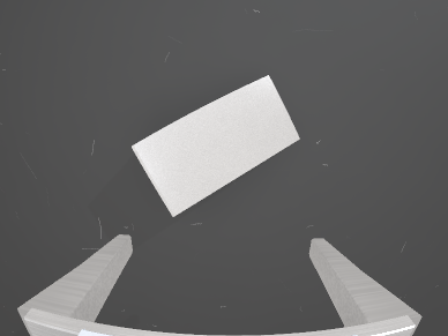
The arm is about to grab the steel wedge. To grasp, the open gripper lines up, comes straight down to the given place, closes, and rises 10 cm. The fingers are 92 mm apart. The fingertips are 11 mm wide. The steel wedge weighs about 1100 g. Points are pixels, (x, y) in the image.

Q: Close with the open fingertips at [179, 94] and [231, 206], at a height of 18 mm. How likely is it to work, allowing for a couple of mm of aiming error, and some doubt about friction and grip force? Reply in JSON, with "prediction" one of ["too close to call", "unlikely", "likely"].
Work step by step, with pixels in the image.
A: Way in: clear.
The fingers overlap it by 12 mm from their tips.
Width at the pads: 56 mm
Once gripped, the pads press on it head-on.
Weight: about 1100 g
Center of mass: [204, 149], 2 mm horizontally from the middle of where it's gripped
The pads can hold that.
Answer: {"prediction": "likely"}
